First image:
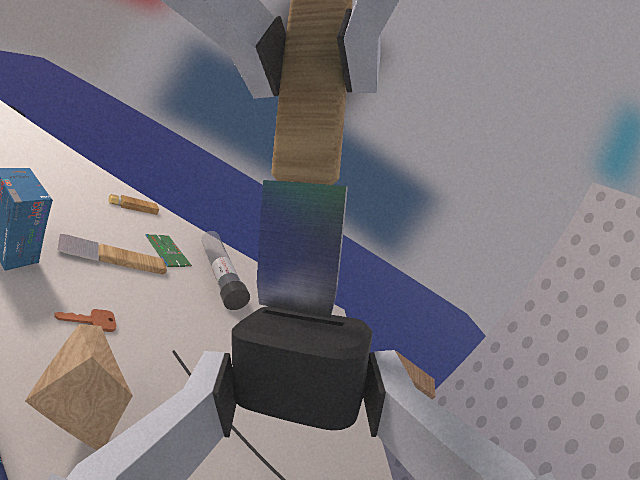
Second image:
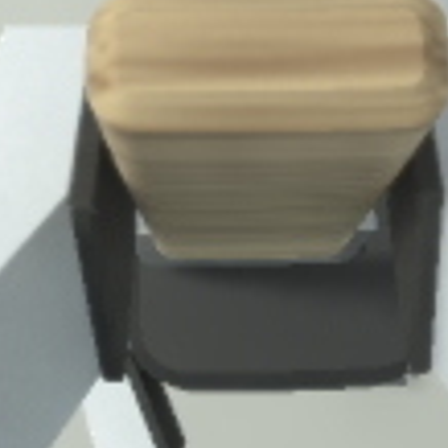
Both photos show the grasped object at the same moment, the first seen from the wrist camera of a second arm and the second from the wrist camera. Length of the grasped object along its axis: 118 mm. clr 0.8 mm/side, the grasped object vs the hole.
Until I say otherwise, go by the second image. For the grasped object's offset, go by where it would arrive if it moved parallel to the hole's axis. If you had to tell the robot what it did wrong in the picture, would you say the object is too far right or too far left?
I'd say it's too far left.
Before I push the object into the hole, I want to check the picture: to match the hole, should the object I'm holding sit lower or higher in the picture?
higher
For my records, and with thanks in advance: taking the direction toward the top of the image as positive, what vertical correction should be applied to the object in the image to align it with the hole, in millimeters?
+3.5 mm
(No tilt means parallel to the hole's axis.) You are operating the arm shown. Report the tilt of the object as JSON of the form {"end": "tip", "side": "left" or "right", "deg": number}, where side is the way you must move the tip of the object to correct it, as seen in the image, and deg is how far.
{"end": "tip", "side": "right", "deg": 1.8}
